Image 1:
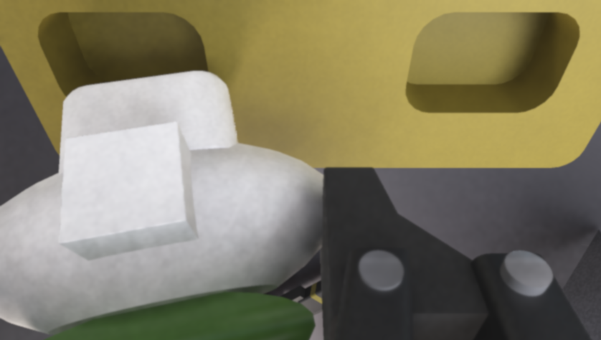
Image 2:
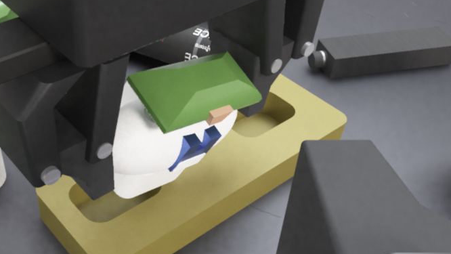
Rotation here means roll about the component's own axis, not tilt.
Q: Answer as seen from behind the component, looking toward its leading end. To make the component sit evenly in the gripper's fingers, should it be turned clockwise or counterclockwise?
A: counterclockwise
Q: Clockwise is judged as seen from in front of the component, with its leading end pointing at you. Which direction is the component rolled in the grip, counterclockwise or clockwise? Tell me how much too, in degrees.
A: 2 deg counterclockwise
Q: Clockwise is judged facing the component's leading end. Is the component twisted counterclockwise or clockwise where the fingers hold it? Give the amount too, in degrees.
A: 2 deg counterclockwise
